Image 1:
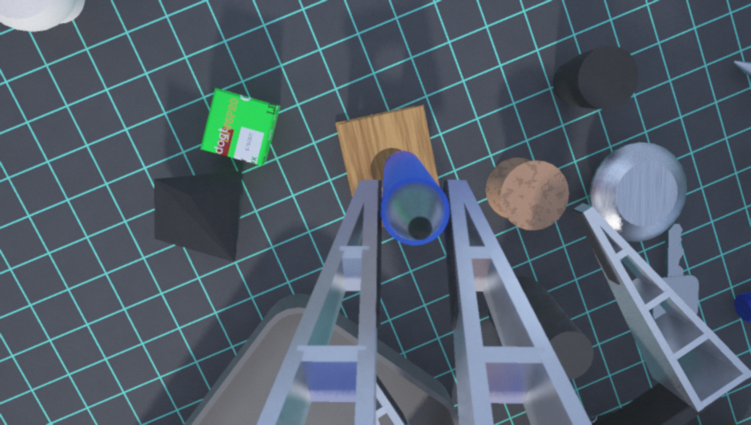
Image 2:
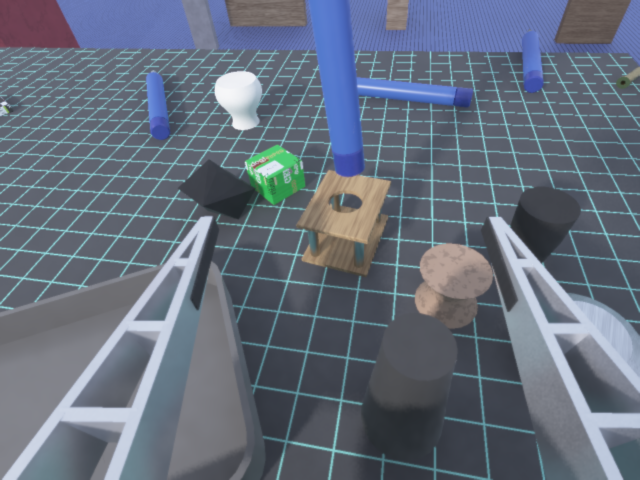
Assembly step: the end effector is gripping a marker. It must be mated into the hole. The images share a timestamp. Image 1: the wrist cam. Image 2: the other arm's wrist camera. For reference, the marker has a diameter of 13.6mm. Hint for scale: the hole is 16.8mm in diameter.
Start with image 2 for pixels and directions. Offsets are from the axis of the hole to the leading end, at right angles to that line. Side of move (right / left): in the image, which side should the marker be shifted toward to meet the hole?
Left
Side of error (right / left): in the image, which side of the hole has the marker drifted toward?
Right
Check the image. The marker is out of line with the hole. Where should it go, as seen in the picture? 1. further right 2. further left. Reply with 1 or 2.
2
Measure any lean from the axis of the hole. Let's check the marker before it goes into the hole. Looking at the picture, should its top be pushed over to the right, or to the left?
Right
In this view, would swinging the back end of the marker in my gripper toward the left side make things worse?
Yes
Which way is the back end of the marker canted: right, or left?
It's canted left.
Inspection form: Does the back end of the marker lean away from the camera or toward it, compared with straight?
The back end leans 4° away from the camera.
